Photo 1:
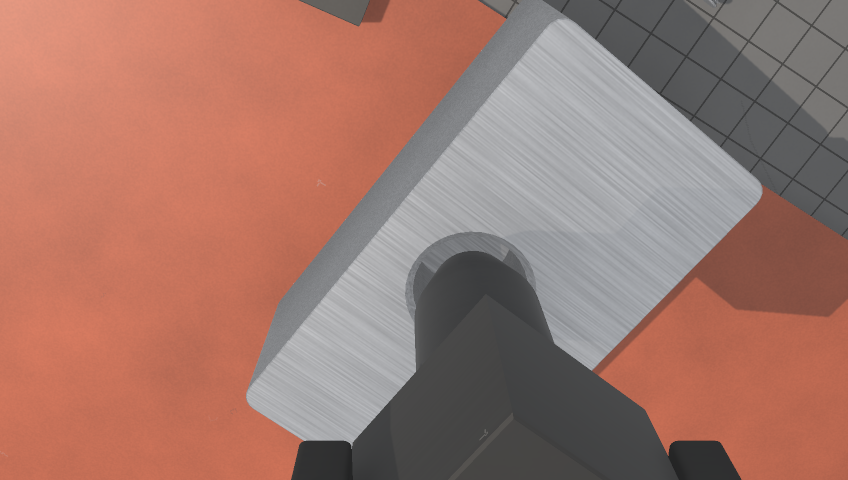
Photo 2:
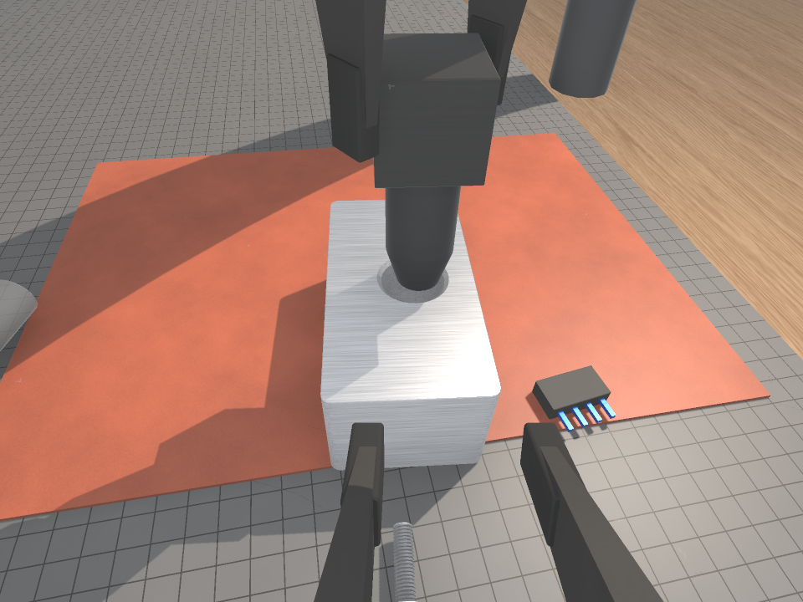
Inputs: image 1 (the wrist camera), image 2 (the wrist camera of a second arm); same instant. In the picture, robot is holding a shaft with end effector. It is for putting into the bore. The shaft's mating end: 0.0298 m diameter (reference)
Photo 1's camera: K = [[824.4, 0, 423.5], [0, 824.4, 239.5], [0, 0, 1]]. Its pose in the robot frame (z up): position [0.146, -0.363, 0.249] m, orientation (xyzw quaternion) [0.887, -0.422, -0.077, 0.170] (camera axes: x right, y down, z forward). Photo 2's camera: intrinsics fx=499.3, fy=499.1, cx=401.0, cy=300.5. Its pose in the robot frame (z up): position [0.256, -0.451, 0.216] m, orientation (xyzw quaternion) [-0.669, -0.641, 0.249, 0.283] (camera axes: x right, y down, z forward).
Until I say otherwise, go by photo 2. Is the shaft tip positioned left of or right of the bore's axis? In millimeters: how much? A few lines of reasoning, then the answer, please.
Tip at (417, 275), bore at (412, 277)
Gap along the axis ≈ 3.4 mm
Pushed straight in, it lands at (417, 280)
Its miss has a component of 4.8 px right
Scale that way ≈ 2.12 px/mm
Offset = 4.8 / 2.12 = 2.3 mm
Answer: Right, 2.3 mm
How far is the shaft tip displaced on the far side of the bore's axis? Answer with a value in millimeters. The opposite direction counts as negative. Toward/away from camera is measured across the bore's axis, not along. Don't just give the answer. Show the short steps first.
Photo 2: tip at (417, 275), bore at (412, 277)
Photo 1: tip at (471, 287), bore at (470, 292)
Let g be the gap along the axis, d the offset away from photo 2's camera, and s the offset to the right in photo 2
s ≈ 2.3 mm
In photo 2 it looks 1.0 mm out along the axis: 0.73 g + 0.68 d = 1.0
In photo 1 it looks 0.4 mm across the axis (right is positive): -0.81 d - 0.58 s = 0.4
Solving: g = 3.4 mm, d = -2.1 mm
Answer: -2.1
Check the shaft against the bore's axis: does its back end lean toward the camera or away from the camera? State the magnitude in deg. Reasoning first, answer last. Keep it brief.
Tip at (417, 275)
50 mm back along its center line: (423, 183)
If it were straight, that would be at (424, 182)
The difference has a component of 1.0 px toward the camera
At about 1.4 px/mm, that's 1.0 / 1.4 = 0.7 mm
Its back end leans asin(0.7 / 50) = 1° that way, so its tip points away from the camera
Answer: Toward, 1 degree
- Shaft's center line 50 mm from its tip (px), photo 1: (492, 393)
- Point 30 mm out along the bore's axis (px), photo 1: (478, 349)
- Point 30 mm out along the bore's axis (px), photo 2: (416, 226)
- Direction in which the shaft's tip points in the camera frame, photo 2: [-0.02, 0.69, 0.73]
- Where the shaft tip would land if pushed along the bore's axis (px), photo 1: (470, 282)
